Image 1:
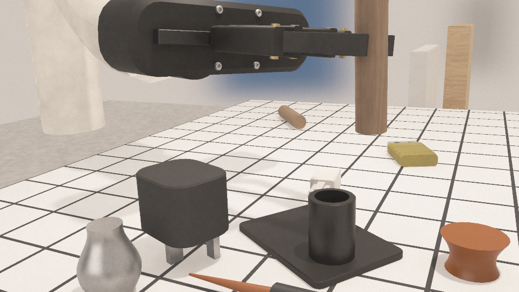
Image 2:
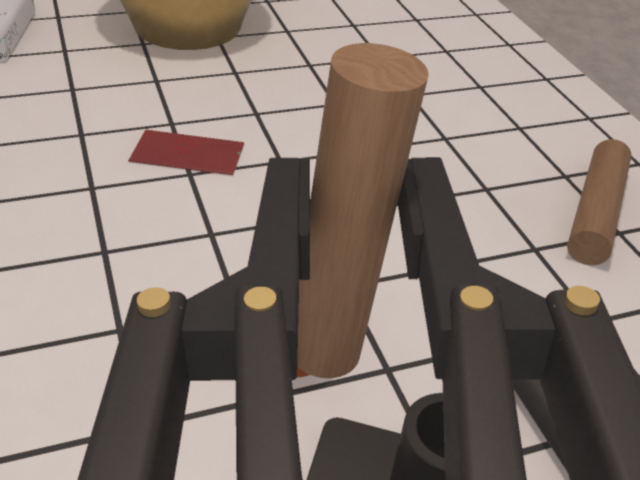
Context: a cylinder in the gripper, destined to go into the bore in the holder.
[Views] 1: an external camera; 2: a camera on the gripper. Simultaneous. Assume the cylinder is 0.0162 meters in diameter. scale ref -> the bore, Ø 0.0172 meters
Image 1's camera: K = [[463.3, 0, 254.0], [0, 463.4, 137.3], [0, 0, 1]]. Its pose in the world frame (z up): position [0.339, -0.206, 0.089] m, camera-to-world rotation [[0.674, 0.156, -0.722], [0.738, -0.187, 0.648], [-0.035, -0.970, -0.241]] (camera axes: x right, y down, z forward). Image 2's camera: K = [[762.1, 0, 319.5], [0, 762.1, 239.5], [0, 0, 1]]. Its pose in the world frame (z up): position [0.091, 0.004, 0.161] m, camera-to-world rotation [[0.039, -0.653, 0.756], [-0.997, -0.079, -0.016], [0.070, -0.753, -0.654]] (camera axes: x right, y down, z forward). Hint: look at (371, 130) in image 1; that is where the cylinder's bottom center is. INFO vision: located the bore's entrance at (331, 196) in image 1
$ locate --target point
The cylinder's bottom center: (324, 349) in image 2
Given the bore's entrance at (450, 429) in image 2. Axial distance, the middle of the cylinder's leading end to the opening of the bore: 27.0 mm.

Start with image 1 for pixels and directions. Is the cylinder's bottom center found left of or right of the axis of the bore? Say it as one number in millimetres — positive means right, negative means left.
19.0
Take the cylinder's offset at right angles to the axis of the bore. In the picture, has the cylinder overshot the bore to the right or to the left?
It has overshot to the right.
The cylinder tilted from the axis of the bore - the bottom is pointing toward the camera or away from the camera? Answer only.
Away
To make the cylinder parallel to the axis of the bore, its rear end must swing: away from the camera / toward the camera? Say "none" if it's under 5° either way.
none
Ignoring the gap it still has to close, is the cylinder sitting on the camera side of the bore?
No
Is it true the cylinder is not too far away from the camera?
No
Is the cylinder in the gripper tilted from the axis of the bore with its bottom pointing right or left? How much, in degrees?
Right, 1°
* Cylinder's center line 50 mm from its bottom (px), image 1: (371, 33)
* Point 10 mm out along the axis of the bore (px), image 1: (331, 176)
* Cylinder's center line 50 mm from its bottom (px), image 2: (360, 167)
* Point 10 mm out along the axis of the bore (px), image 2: (458, 404)
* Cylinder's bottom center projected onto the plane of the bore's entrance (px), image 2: (316, 421)
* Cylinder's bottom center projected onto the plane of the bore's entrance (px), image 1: (369, 179)
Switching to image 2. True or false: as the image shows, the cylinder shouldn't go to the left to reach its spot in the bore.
True
